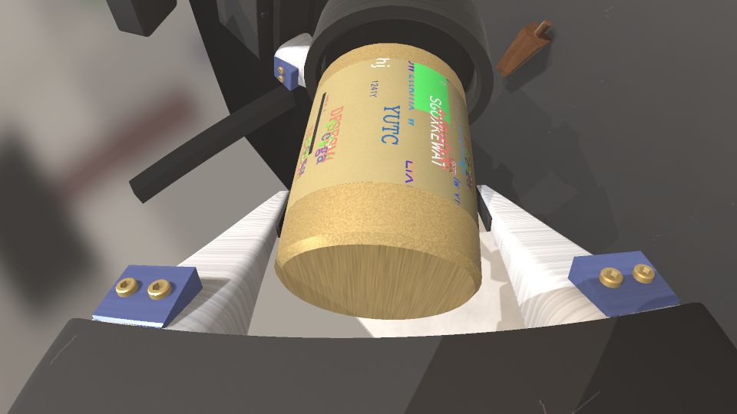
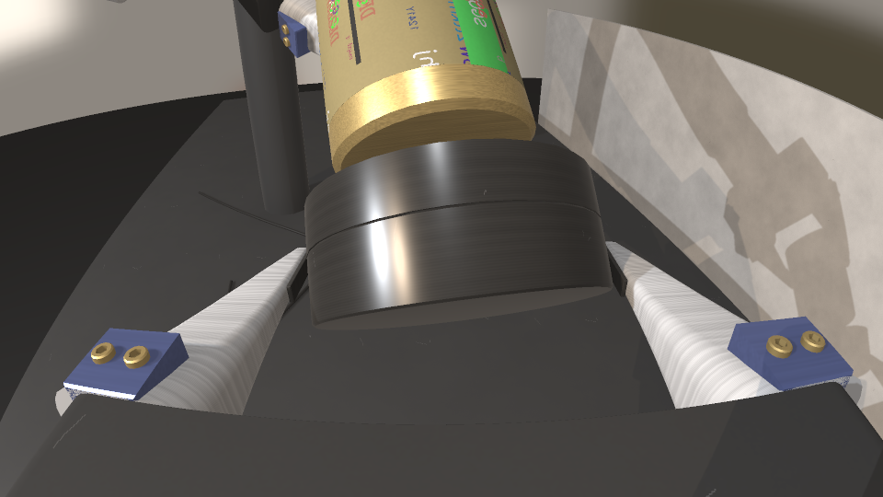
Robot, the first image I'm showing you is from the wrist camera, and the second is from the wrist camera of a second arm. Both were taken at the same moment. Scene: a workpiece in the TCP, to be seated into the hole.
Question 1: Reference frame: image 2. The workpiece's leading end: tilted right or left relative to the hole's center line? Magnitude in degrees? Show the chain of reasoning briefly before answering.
Leading end at (437, 158)
50 mm back along its center line: (407, 22)
If it were straight, that would be at (419, 20)
The difference has a component of 11.4 px left
At about 3.09 px/mm, that's 11.4 / 3.09 = 3.7 mm
Its tail end leans asin(3.7 / 50) = 4° that way, so its leading end points right
Answer: Right, 4°

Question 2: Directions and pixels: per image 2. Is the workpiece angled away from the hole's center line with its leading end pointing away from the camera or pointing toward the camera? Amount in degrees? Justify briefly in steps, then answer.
Leading end at (437, 158)
50 mm back along its center line: (407, 22)
If it were straight, that would be at (419, 20)
The difference has a component of 0.2 px away from the camera
At about 1.89 px/mm, that's 0.2 / 1.89 = 0.1 mm
Its tail end leans asin(0.1 / 50) = 0° that way
Answer: 0°

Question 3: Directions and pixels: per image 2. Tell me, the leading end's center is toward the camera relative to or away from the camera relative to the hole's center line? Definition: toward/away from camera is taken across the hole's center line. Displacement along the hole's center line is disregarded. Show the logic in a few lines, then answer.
Image 2: leading end at (437, 158), hole at (449, 200)
Image 1: leading end at (390, 102), hole at (398, 86)
Let g be the gap along the axis, d the offset away from image 2's camera, and s the offset to the right in image 2
s ≈ -1.8 mm
In image 2 it looks 12.3 mm out along the axis: 0.95 g - 0.3 d = 12.3
In image 1 it looks -2.3 mm across the axis (right is positive): 0.98 d - 0.2 s = -2.3
Solving: g = 12.1 mm, d = -2.7 mm
Answer: Toward

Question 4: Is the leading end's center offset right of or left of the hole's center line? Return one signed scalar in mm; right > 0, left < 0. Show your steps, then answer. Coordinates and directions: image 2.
Leading end at (437, 158), hole at (449, 200)
Gap along the axis ≈ 12.0 mm
Pushed straight in, it lands at (442, 198)
Its miss has a component of 6.7 px left
Scale that way ≈ 3.64 px/mm
Offset = 6.7 / 3.64 = 1.8 mm
Answer: -1.8
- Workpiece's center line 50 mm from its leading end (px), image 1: (383, 208)
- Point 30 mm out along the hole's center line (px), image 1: (393, 141)
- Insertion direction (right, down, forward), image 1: [0.10, -0.87, 0.49]
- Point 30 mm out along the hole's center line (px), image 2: (436, 106)
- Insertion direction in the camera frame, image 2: [0.12, 0.97, -0.20]
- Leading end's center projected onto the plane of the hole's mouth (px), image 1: (392, 82)

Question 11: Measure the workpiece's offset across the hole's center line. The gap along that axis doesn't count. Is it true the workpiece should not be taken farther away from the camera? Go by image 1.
No

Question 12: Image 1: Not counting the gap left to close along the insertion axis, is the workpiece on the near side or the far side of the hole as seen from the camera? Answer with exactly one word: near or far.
near

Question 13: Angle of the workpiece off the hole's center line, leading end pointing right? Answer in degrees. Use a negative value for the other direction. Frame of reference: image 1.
-1
